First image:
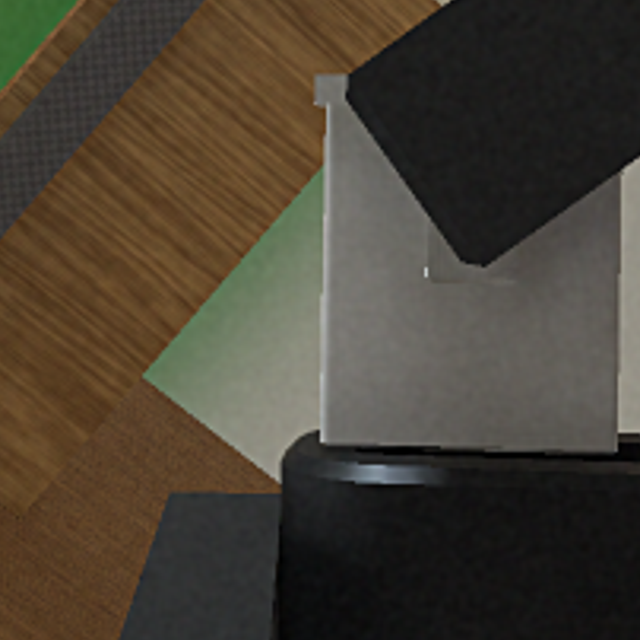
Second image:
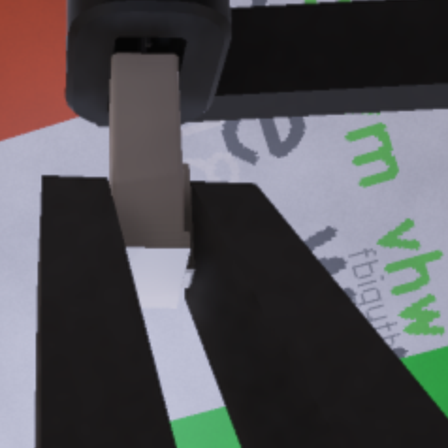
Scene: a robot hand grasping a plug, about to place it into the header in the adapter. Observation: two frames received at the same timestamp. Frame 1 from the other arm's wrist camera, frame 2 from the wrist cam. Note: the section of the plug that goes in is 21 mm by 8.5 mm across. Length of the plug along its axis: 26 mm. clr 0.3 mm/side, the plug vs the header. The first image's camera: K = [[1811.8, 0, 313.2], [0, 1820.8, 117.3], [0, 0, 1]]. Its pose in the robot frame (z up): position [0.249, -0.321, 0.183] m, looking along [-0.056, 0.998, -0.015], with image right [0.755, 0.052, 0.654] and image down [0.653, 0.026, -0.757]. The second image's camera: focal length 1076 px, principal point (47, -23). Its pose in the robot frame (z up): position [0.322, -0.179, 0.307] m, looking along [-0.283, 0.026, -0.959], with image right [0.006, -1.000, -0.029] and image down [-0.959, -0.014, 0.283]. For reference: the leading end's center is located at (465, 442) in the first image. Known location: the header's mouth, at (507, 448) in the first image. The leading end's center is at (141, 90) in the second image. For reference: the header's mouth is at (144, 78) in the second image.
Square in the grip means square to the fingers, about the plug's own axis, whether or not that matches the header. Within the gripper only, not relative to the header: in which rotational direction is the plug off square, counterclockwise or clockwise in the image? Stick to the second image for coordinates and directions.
Counterclockwise
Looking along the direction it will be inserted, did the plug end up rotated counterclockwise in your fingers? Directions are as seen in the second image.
Yes
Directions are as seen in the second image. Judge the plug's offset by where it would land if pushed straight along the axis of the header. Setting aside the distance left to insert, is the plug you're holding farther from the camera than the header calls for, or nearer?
Farther
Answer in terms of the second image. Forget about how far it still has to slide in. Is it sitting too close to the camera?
No
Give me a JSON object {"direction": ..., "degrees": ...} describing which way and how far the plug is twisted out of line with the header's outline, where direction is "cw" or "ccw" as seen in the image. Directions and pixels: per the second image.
{"direction": "ccw", "degrees": 2}
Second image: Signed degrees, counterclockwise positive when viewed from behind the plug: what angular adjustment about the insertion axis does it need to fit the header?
-2
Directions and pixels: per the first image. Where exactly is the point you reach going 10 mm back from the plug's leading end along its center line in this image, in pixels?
(468, 303)
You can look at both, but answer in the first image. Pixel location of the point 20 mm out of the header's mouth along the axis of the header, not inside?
(511, 170)
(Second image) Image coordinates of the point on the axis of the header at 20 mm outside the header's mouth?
(148, 220)
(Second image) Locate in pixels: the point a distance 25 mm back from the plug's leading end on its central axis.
(145, 270)
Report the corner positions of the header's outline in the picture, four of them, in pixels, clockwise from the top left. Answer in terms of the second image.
(115, 36), (188, 37), (170, 115), (106, 113)
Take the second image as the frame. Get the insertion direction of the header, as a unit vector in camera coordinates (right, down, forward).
[0.03, -0.83, 0.56]
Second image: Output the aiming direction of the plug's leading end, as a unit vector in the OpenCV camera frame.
[0.03, -0.83, 0.56]
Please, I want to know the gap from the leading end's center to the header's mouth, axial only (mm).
0.3 mm
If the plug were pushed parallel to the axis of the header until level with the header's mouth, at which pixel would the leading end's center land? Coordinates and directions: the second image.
(141, 88)
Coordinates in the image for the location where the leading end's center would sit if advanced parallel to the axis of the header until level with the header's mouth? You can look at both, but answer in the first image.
(465, 446)
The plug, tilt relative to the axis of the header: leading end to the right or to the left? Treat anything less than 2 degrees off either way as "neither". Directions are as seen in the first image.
neither
